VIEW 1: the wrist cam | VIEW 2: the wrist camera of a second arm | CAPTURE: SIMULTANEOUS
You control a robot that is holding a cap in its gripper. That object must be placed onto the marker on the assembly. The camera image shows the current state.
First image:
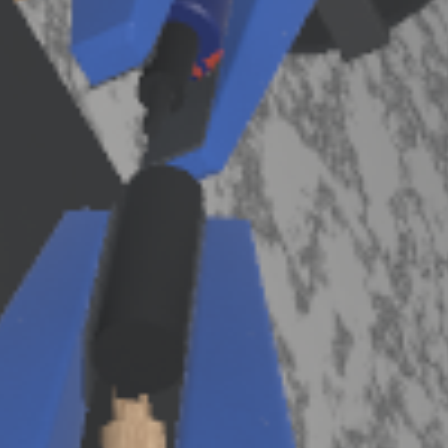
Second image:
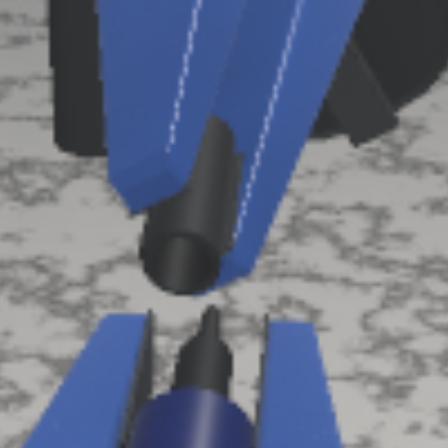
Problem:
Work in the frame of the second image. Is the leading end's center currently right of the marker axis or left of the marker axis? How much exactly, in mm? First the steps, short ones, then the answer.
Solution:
Leading end at [181, 264], marker at [212, 312]
Gap along the axis ≈ 9.5 mm
Pushed straight on, it lands at [173, 305]
Its miss has a component of 39.6 px left
Scale that way ≈ 8.29 px/mm
Offset = 39.6 / 8.29 = 4.8 mm
Final answer: left, 4.8 mm
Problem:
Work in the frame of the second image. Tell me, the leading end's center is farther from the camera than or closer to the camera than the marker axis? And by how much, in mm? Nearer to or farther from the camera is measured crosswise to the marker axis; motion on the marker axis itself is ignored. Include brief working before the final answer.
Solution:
The second image: leading end at [181, 264], marker at [212, 312]
The first image: leading end at [164, 197], marker at [150, 130]
Let g be the gap along the axis, d the offset away from the second image's camera, and s the offset to the right in the second image
s ≈ -4.8 mm
In the second image it looks 5.4 mm out along the axis: 0.55 g - 0.83 d - 0.02 s = 5.4
In the first image it looks 7.5 mm out along the axis: 0.53 g + 0.67 d - 0.52 s = 7.5
Solving: g = 9.5 mm, d = -0.1 mm
Final answer: closer, 0.1 mm
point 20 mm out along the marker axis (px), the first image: [126, 218]
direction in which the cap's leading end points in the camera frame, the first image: [0.08, -0.53, 0.85]
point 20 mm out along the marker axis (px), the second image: [224, 230]
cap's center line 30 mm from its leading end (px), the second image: [199, 147]
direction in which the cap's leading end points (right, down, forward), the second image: [-0.04, 0.56, -0.83]
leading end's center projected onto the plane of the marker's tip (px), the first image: [174, 157]
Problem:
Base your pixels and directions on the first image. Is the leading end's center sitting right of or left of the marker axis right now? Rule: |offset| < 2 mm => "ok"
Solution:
right
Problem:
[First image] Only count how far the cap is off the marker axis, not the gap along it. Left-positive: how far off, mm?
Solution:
-3.7 mm
